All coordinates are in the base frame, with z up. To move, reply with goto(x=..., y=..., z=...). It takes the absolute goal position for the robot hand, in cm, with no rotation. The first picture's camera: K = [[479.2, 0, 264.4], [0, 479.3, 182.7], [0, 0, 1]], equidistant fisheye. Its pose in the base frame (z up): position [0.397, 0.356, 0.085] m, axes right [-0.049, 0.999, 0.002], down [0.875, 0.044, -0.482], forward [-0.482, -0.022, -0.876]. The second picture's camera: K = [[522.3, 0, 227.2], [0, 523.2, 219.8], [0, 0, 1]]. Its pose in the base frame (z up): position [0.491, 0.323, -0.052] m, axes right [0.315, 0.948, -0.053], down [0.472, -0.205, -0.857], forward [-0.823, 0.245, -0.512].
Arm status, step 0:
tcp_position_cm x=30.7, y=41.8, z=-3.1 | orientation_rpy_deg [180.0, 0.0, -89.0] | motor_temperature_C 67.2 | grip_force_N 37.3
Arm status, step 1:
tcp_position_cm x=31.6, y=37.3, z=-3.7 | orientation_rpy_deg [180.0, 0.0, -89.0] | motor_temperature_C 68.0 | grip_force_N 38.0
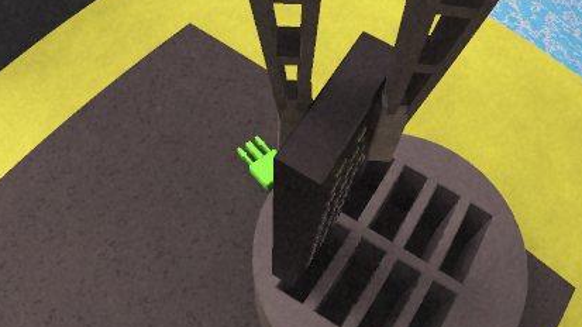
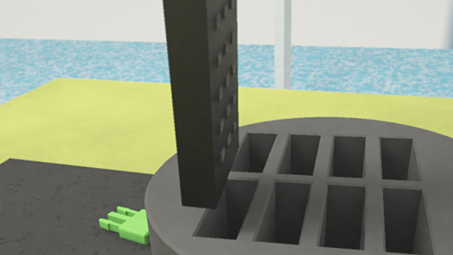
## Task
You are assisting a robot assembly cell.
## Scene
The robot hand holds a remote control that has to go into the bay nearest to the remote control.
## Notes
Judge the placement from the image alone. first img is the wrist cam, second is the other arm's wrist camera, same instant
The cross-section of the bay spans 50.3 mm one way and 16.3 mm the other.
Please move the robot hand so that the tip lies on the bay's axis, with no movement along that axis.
goto(x=31.9, y=37.9, z=-3.7)

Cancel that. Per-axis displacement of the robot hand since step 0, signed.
x=0.9, y=-4.5, z=-0.6

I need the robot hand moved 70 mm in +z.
goto(x=31.6, y=37.3, z=3.3)
